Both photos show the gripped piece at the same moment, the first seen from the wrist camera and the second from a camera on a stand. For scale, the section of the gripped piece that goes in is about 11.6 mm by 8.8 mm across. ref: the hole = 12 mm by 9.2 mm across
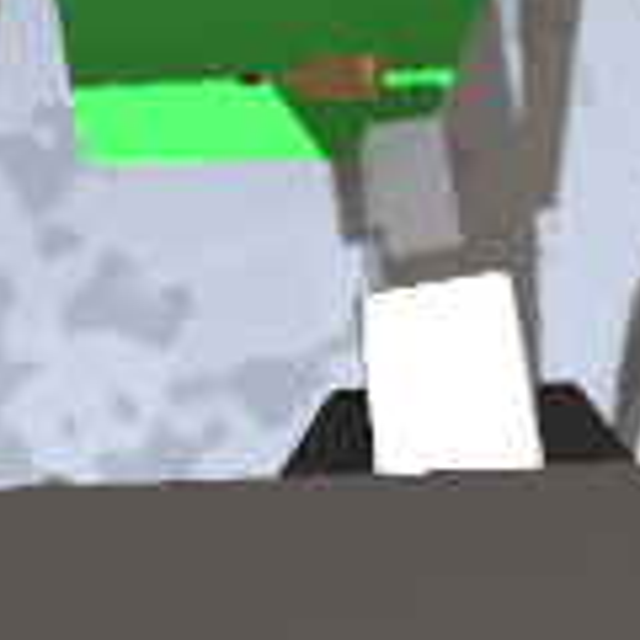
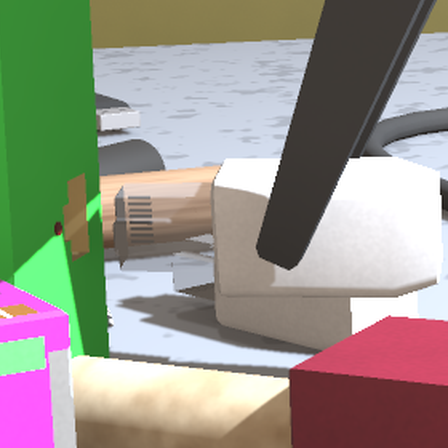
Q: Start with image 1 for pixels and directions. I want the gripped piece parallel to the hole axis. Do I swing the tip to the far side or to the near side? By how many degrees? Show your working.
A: If it were straight, the gripped piece would be seen about 72° from end-on
It's seen about 74° from end-on
Its tail end leans 74 - 72 = 2° to the far side, so its tip points to the near side
Answer: far side, 2 degrees

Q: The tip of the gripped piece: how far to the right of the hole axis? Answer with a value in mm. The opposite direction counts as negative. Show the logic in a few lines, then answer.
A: Tip at (405, 136), hole at (345, 78)
Gap along the axis ≈ 4.6 mm
Pushed straight in, it lands at (403, 87)
Its miss has a component of 57.8 px right
Scale that way ≈ 11.16 px/mm
Offset = 57.8 / 11.16 = 5.2 mm
Answer: 5.2

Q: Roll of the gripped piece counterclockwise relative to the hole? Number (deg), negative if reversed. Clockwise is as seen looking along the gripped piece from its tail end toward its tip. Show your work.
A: Across its tip, its midline runs from (357, 144) to (453, 128)
Matched to the hole, that would run from (357, 142) to (453, 130)
So it's rolled about 8° counterclockwise
Answer: 8

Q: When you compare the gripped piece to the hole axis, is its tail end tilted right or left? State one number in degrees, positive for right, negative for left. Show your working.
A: Tip at (405, 136)
20 mm back along its center line: (441, 353)
If it were straight, that would be at (413, 355)
The difference has a component of 28.0 px right
At about 11.44 px/mm, that's 28.0 / 11.44 = 2.4 mm
Its tail end leans asin(2.4 / 20) = 7° that way, so its tip points left
Answer: 7

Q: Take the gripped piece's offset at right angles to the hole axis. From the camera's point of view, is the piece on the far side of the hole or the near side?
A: The far side

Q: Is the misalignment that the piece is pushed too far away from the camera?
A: Yes
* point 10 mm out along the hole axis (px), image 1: (348, 186)
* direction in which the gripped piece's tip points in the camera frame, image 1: [-0.18, -0.97, 0.16]
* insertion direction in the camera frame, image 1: [-0.06, -0.98, 0.20]
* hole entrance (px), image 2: (78, 217)
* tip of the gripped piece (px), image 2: (121, 227)
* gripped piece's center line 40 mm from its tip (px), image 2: (392, 227)
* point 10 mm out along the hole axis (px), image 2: (142, 218)
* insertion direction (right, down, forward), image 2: [-0.93, 0.00, 0.37]
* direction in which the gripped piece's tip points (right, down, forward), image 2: [-0.97, 0.01, 0.25]
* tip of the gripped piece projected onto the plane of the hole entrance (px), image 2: (92, 226)

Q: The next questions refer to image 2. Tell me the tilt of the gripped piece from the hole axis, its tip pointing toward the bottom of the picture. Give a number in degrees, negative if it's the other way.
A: 1
